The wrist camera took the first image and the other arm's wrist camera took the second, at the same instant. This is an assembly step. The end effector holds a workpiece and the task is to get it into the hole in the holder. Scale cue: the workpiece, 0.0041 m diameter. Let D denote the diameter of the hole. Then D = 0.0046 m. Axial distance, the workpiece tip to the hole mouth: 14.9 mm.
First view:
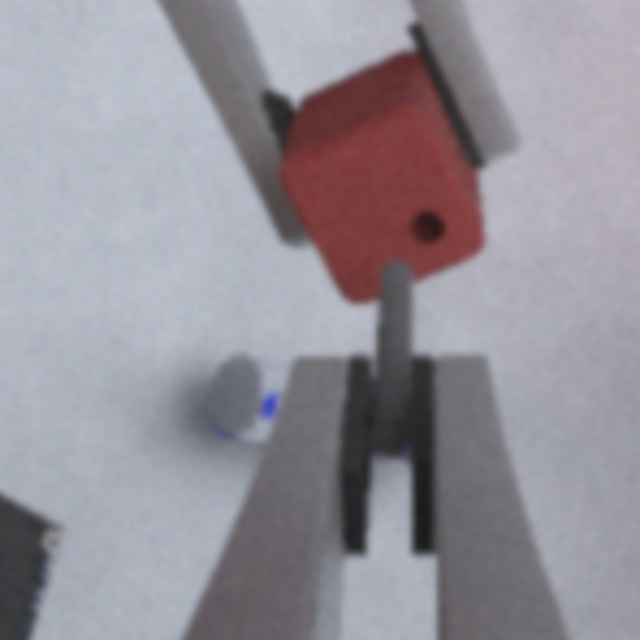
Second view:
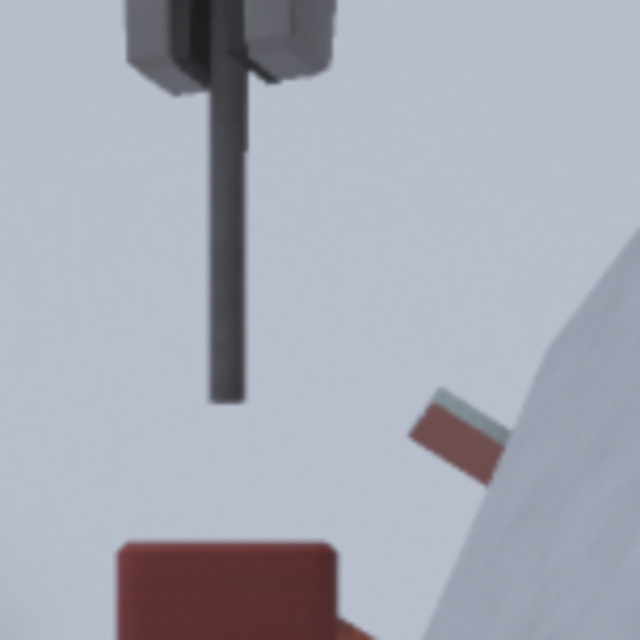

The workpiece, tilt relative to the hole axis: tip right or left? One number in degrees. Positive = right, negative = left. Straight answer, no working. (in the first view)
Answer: 0
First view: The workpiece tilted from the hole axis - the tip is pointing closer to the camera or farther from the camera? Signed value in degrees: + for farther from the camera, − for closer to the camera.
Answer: 0
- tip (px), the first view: [397, 275]
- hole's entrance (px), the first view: [426, 228]
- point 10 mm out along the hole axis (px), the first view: [426, 254]
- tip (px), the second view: [227, 401]
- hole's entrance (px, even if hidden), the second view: [191, 545]
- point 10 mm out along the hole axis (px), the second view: [191, 449]
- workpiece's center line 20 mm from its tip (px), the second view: [227, 212]
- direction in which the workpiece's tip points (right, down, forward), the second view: [0.00, 1.00, -0.05]
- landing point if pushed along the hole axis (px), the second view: [226, 545]
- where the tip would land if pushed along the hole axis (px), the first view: [399, 235]
